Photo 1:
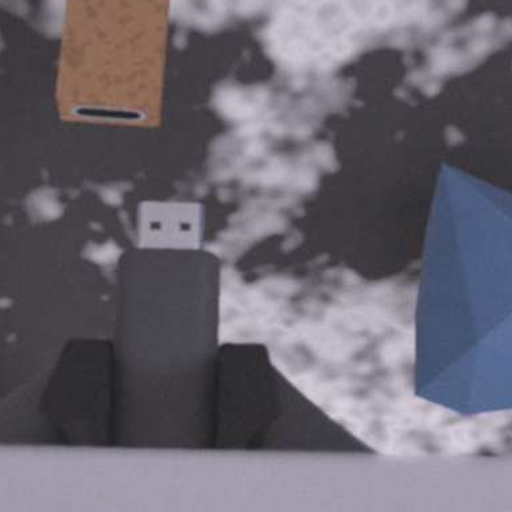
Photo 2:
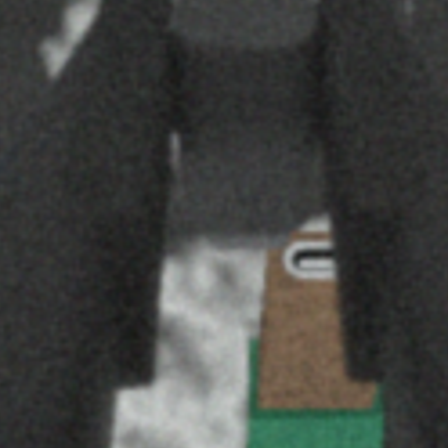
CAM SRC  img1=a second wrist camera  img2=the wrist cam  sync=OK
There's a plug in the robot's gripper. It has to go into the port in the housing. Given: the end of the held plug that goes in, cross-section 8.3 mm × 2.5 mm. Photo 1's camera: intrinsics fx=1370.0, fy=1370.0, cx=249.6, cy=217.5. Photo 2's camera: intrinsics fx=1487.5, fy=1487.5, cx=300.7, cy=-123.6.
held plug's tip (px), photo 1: [171, 204]
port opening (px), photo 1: [108, 113]
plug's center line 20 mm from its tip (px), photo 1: [165, 360]
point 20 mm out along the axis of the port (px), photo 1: [94, 256]
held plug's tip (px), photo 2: [248, 239]
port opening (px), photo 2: [331, 259]
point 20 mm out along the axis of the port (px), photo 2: [346, 154]
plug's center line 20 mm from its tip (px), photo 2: [246, 118]
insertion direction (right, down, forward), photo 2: [-0.06, 0.70, 0.71]
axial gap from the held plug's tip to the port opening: 14 mm
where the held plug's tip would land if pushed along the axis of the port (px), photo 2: [243, 311]
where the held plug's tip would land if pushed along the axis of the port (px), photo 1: [179, 99]
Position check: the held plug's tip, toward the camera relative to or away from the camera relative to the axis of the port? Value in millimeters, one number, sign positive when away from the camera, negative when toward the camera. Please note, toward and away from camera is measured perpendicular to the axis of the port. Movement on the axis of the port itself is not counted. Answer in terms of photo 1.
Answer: -7
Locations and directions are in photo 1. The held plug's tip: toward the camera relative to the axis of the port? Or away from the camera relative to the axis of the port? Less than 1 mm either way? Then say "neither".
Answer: toward
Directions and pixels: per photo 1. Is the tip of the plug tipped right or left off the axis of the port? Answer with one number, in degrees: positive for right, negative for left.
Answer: -2
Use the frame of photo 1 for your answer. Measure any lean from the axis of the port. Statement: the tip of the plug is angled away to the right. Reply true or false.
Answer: false
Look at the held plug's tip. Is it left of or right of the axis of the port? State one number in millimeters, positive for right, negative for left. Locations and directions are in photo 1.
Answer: 9
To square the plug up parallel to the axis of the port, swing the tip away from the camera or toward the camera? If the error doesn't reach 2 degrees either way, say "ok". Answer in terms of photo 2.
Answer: ok
